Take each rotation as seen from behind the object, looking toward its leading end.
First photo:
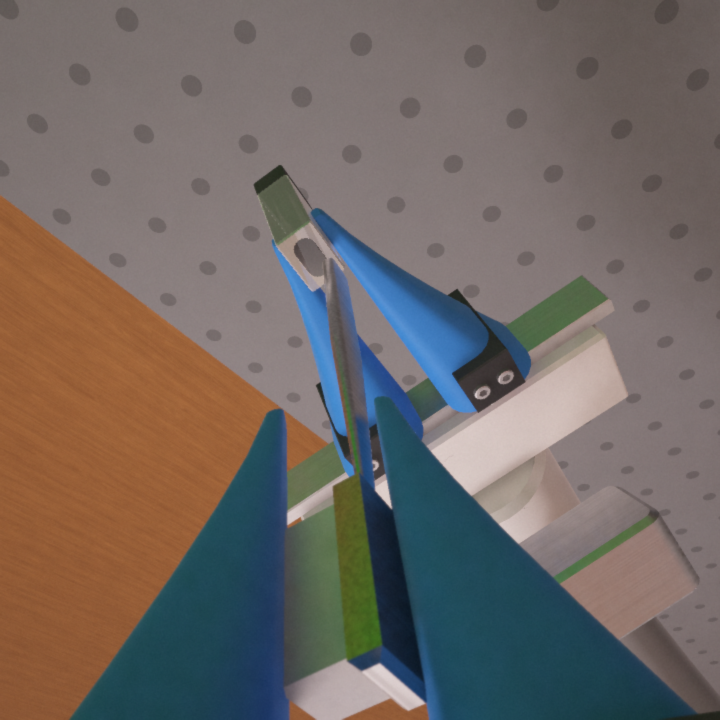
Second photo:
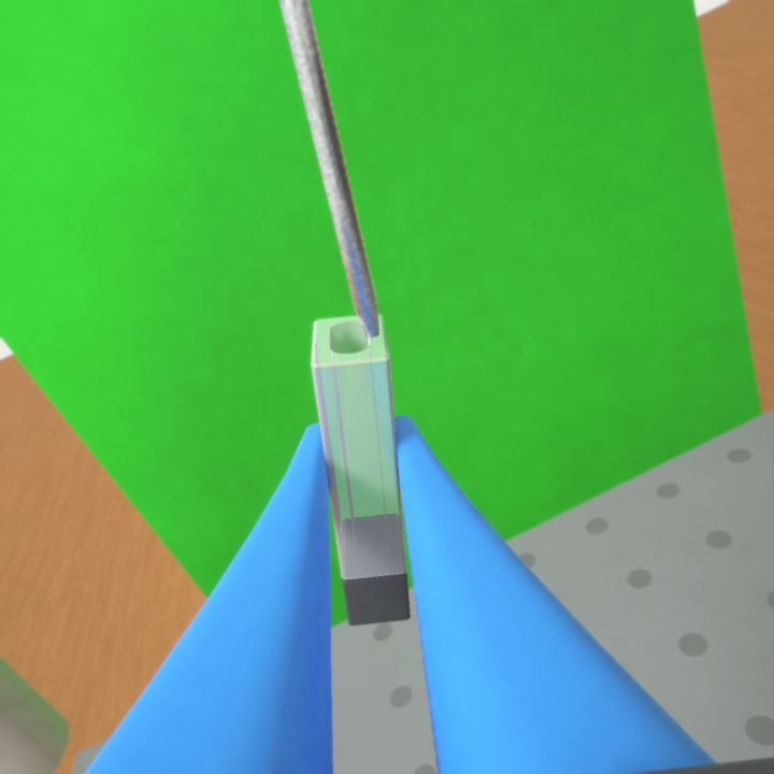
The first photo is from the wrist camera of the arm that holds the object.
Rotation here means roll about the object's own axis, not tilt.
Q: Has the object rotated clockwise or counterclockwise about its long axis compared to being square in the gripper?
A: Counterclockwise
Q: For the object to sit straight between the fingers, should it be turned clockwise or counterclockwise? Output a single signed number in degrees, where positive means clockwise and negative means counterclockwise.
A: 28
